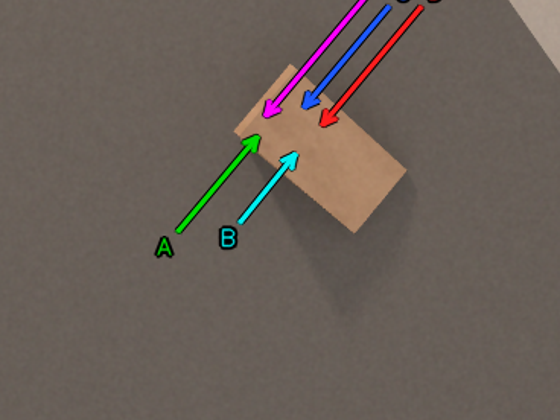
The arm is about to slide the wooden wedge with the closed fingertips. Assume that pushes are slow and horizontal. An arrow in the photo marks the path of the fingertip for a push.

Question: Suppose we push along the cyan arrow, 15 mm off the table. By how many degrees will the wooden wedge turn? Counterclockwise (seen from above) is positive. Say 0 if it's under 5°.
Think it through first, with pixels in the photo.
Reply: The push goes from (240, 222) to (294, 154).
In the photo, it goes mostly up.
The center of mass is at (308, 140).
The push's line passes through the center of mass.
Pushing up, through the center of mass, slides it with almost no turn.
Answer: 0
